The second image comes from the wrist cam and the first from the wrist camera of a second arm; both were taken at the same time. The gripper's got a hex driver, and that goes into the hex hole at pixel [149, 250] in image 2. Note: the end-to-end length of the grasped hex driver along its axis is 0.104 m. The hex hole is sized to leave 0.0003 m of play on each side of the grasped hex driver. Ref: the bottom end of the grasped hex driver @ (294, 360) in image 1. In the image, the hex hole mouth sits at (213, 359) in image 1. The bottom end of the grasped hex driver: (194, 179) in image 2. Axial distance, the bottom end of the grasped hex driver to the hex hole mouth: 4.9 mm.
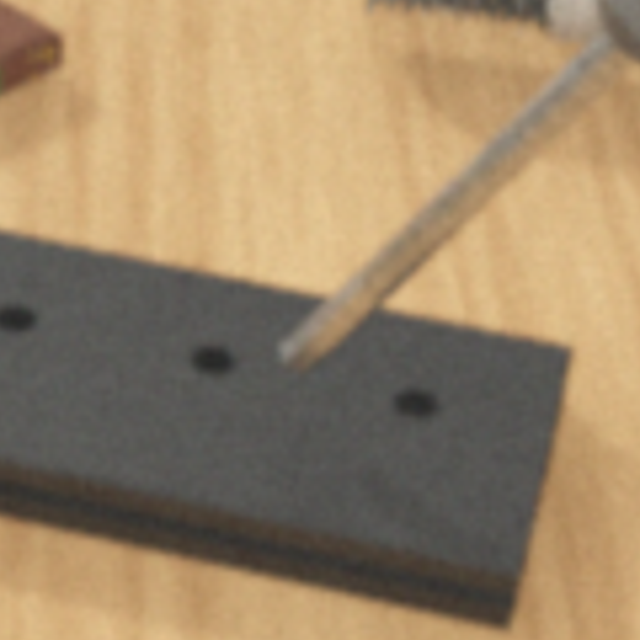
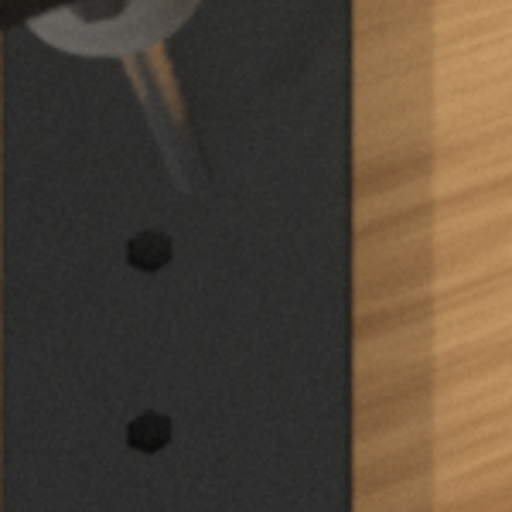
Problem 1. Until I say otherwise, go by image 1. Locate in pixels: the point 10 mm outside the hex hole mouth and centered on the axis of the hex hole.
(222, 256)

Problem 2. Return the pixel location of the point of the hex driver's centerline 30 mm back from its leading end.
(555, 108)

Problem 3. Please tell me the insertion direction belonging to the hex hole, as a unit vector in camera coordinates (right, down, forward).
[-0.05, 0.80, 0.60]

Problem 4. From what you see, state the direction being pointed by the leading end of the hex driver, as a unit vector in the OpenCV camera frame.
[-0.56, 0.59, 0.59]

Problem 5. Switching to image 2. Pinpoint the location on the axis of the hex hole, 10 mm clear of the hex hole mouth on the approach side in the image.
(132, 280)

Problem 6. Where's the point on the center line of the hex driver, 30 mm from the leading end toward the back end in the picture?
(139, 41)

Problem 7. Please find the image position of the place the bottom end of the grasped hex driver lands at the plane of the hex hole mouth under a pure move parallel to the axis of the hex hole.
(201, 168)

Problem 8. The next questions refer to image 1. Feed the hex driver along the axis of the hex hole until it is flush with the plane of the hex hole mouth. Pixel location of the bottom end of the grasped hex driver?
(289, 410)

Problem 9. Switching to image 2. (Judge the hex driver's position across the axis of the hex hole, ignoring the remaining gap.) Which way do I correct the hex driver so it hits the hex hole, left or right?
left

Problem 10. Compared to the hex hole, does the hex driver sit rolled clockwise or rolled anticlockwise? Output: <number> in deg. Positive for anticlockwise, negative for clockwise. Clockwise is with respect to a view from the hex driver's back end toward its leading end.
0

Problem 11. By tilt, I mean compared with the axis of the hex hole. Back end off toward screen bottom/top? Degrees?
Toward screen top, 32°

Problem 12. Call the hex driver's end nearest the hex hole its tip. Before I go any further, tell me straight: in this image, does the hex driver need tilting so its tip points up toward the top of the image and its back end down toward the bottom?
Yes

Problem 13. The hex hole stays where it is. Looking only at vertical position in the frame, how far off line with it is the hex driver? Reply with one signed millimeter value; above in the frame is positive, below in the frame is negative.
+7.0 mm

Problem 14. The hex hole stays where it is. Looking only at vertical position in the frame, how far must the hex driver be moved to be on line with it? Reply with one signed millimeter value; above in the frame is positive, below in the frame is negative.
-7.0 mm

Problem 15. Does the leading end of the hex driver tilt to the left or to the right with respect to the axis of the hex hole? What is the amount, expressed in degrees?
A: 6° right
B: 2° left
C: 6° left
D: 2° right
D

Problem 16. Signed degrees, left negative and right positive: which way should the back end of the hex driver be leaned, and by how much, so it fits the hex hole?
+2°
